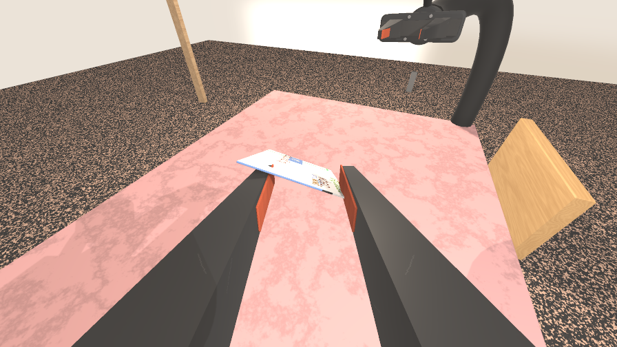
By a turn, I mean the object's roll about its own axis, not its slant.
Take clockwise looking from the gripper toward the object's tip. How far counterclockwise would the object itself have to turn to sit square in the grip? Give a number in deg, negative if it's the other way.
19
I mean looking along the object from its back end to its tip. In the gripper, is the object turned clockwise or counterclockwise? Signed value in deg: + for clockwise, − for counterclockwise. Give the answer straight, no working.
19
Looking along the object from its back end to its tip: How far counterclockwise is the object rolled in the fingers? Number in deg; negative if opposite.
-19
